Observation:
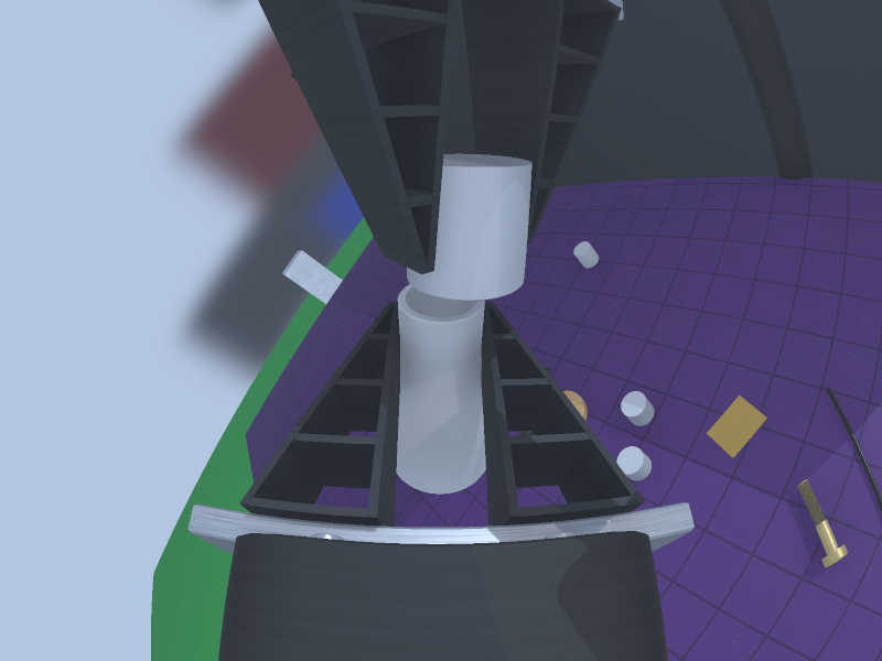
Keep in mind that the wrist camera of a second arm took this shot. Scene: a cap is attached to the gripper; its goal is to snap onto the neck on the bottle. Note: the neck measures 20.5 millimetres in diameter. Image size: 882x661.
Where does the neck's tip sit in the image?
(441, 297)

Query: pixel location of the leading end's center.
(465, 276)

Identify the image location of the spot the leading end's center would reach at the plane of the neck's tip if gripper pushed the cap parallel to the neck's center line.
(463, 312)

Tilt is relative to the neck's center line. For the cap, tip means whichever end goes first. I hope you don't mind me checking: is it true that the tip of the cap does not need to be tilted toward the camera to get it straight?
Yes

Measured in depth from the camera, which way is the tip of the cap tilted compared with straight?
Toward the camera

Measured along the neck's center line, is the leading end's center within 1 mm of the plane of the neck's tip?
no

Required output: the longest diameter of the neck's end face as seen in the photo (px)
84 px

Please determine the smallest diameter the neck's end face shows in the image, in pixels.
45 px

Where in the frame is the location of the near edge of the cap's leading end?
(466, 301)

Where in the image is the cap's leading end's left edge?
(407, 275)

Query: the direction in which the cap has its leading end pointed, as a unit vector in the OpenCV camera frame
[0.01, 0.87, 0.49]

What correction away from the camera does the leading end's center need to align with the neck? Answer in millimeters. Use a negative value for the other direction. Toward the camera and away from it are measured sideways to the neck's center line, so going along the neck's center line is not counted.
5.9

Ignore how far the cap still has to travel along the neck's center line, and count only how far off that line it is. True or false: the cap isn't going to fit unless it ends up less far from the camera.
False

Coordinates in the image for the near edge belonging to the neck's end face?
(439, 321)

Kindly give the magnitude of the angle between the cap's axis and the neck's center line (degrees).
7°
